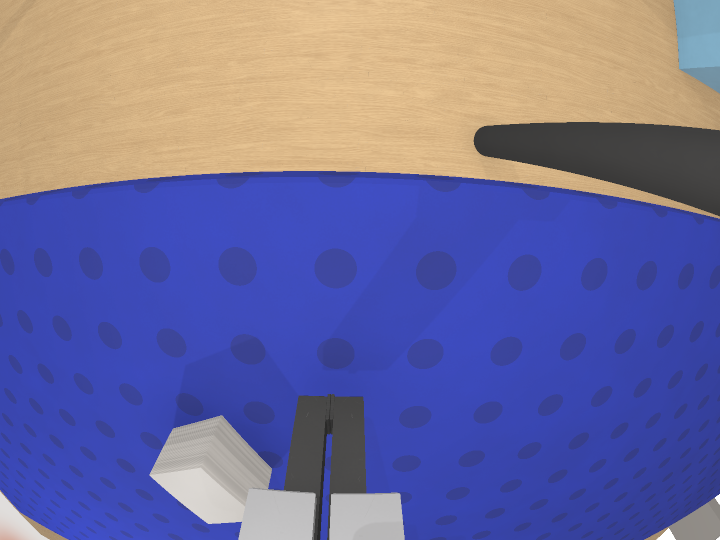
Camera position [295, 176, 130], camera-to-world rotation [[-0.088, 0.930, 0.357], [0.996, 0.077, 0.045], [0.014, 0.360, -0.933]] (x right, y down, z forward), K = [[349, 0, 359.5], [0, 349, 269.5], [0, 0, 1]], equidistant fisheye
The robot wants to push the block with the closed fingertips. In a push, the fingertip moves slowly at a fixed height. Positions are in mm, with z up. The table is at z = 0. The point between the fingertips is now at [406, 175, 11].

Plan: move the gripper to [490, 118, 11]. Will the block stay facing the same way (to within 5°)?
No.
